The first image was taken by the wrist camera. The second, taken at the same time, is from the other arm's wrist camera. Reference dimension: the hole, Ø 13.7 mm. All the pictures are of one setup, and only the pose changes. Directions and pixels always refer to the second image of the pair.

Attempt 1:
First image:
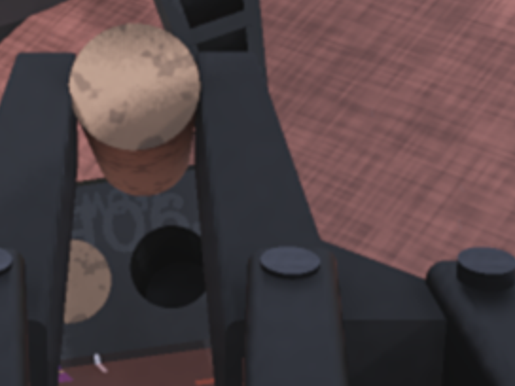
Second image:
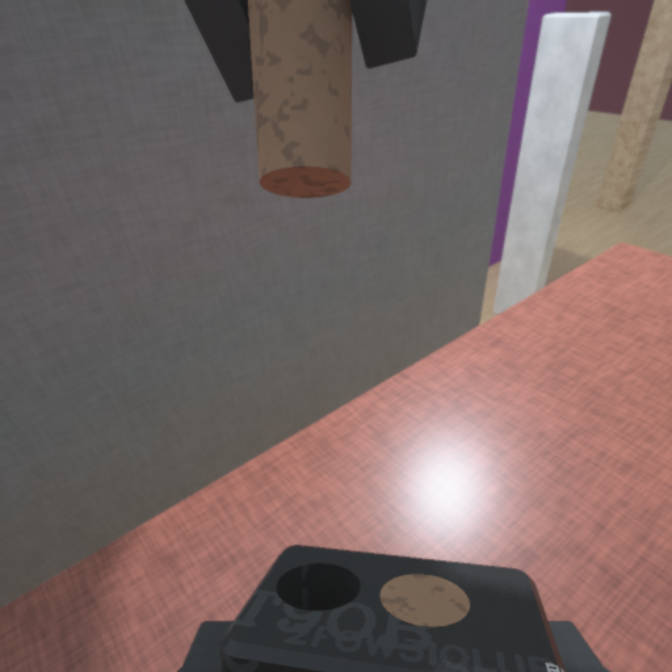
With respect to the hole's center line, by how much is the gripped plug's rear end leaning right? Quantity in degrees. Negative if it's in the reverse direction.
-1
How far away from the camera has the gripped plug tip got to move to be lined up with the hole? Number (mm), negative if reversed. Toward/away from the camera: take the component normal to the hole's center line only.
4.0
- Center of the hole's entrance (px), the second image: (318, 585)
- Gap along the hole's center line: 60.3 mm

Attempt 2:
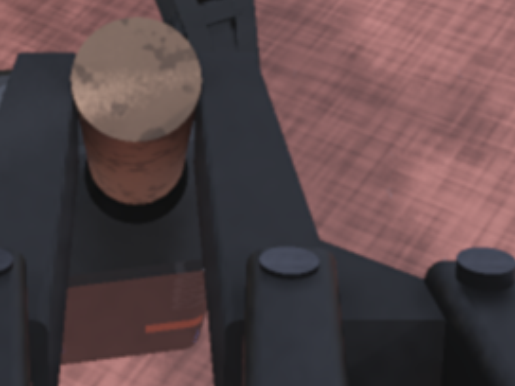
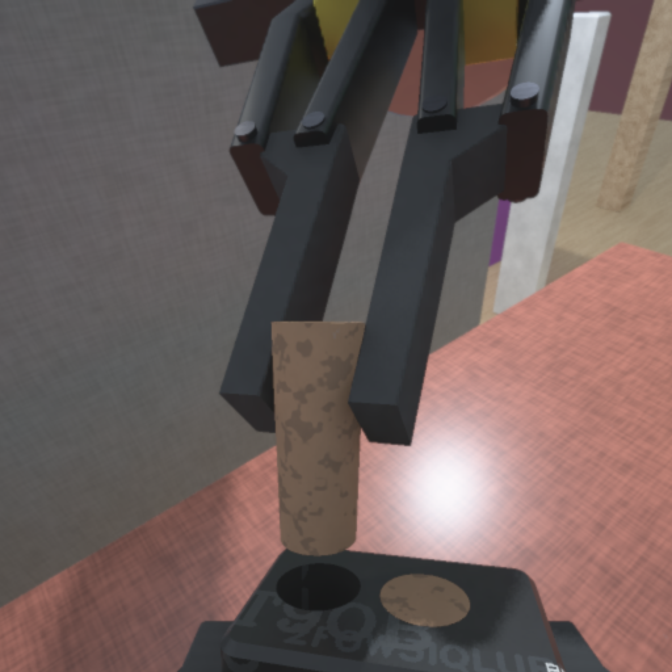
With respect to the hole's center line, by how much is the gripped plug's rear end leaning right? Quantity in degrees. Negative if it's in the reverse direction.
0
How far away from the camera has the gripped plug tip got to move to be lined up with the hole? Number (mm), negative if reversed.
0.0
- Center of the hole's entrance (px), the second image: (318, 585)
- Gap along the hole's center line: 8.4 mm

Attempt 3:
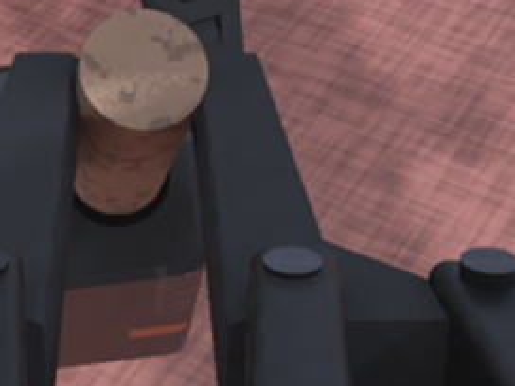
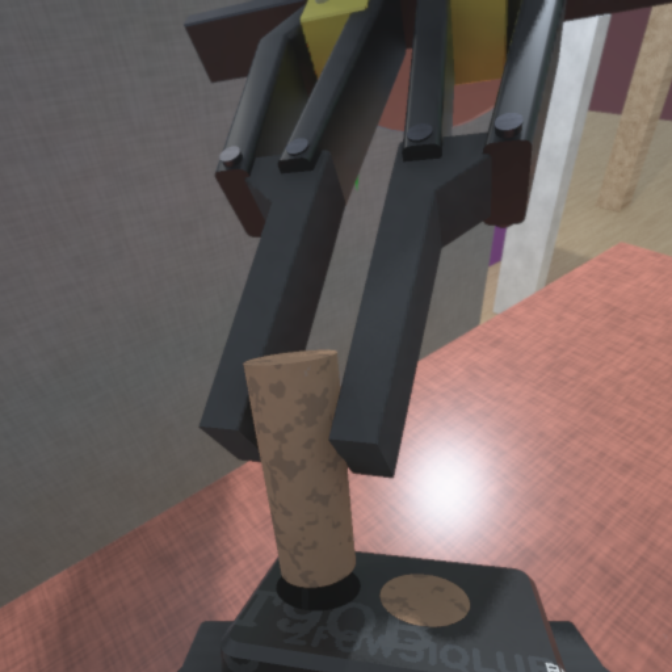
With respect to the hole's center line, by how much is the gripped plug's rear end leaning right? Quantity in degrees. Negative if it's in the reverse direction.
-7
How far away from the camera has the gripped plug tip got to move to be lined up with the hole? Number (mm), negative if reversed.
0.0
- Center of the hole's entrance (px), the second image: (318, 585)
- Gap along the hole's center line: 3.6 mm

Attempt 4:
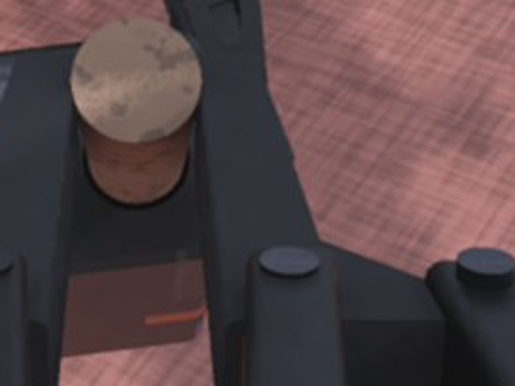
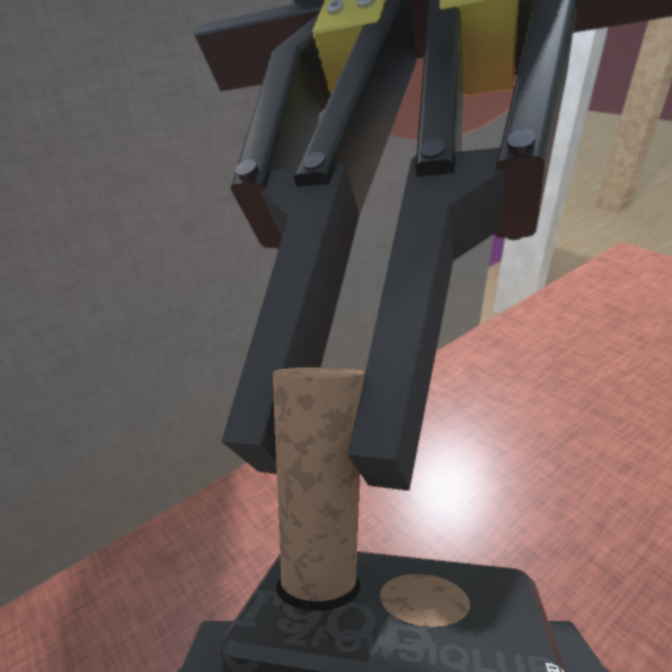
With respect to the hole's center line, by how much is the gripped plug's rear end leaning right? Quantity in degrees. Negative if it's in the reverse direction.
0
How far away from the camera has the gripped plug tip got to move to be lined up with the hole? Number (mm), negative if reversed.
-0.1
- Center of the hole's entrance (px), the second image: (318, 585)
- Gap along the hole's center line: 1.0 mm

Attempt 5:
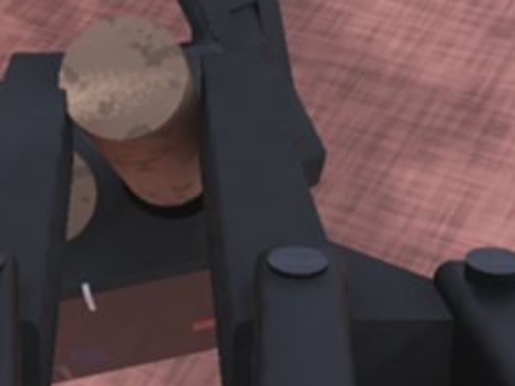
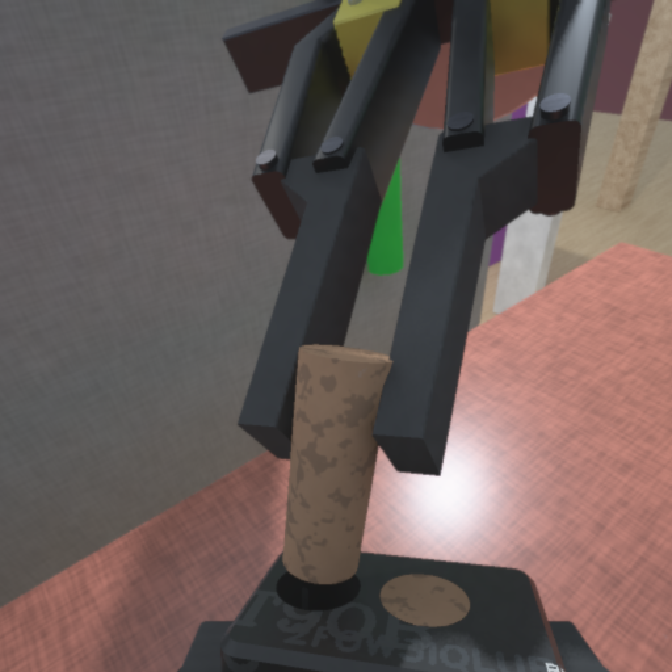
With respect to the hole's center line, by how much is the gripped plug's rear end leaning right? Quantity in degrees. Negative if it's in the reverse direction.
6
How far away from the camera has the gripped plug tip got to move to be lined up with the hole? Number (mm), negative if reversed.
0.2
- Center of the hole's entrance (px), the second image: (318, 585)
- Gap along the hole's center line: 4.4 mm

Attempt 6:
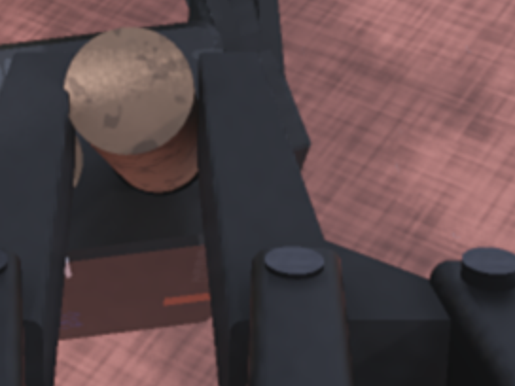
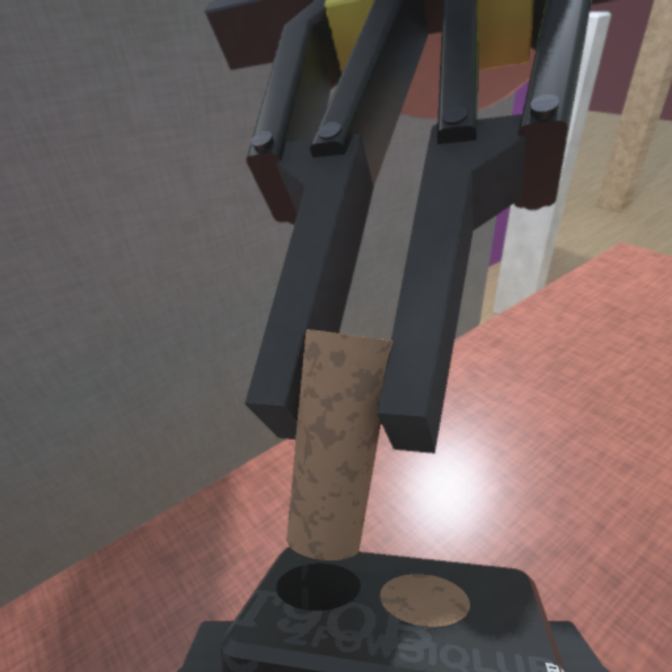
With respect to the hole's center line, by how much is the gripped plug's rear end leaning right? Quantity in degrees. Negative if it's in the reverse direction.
7
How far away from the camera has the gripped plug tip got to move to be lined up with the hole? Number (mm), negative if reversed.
-1.5
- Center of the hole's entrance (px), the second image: (318, 585)
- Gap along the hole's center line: 6.7 mm
